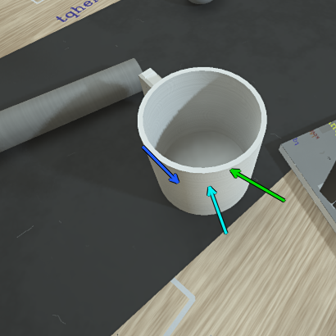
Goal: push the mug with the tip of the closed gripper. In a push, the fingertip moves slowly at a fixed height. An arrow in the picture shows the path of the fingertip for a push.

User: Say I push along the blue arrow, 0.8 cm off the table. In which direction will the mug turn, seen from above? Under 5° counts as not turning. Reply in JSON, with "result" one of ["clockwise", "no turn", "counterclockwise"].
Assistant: {"result": "counterclockwise"}
